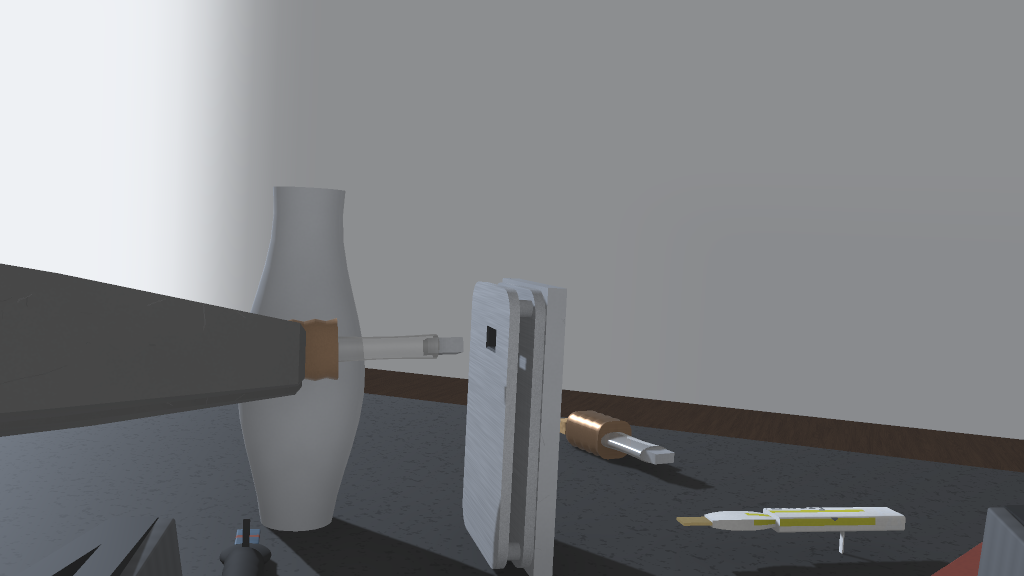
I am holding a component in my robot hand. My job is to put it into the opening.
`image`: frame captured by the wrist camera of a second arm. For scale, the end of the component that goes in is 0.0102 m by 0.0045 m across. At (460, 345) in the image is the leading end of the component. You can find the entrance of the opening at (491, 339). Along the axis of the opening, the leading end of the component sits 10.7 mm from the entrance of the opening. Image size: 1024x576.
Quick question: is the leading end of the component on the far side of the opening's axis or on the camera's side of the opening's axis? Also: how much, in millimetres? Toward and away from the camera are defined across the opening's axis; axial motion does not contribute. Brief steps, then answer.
Tip at (460, 345), opening at (491, 339)
Gap along the axis ≈ 10.7 mm
Pushed straight in, it lands at (495, 346)
Its miss has a component of 4.1 px towards the camera
Scale that way ≈ 0.77 px/mm
Offset = 4.1 / 0.77 = 5.3 mm
So: camera's side, 5.3 mm

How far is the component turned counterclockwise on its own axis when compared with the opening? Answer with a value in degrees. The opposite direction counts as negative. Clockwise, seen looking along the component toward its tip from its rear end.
11
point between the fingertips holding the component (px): (303, 360)
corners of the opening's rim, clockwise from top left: (487, 327), (496, 331), (495, 351), (486, 346)
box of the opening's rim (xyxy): [486, 327, 496, 351]
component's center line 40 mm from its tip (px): (324, 349)
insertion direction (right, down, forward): [0.97, 0.04, 0.24]
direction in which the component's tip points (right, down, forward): [0.98, -0.01, 0.22]
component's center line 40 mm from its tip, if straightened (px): (325, 343)
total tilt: 3°
